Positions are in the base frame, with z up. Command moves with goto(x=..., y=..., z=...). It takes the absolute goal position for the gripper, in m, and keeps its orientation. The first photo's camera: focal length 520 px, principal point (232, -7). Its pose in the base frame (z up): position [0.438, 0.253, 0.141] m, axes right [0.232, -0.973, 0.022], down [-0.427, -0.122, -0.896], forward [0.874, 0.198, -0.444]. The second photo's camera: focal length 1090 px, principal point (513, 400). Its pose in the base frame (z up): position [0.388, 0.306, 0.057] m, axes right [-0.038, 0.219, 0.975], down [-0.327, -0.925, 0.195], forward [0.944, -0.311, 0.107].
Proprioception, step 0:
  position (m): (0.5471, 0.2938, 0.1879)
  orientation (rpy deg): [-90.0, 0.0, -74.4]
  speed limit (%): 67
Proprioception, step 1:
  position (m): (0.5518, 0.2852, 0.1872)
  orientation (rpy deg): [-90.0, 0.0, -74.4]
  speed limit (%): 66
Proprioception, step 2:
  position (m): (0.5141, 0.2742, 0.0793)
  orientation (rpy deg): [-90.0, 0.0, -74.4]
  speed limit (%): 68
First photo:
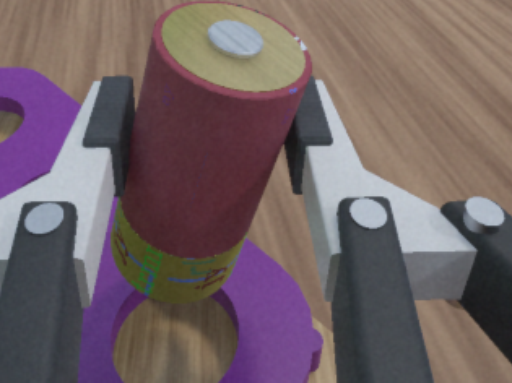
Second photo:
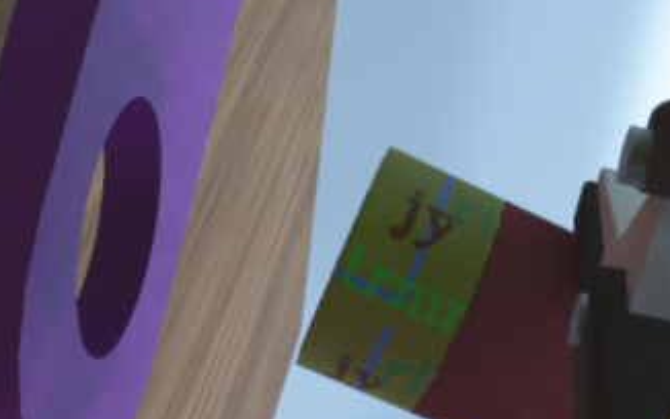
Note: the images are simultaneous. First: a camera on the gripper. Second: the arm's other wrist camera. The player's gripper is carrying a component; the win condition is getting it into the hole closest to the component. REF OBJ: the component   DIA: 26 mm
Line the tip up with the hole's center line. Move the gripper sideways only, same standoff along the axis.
goto(x=0.5094, y=0.2731, z=0.0793)
